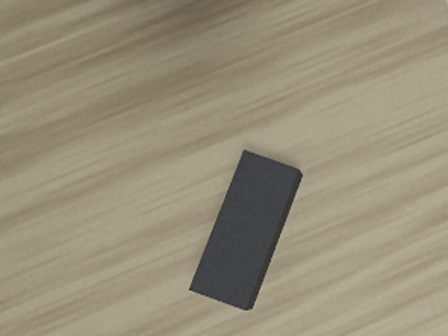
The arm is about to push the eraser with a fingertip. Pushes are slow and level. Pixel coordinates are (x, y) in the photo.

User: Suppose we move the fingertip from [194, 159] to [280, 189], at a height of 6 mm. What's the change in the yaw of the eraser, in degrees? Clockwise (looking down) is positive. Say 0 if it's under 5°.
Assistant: 39
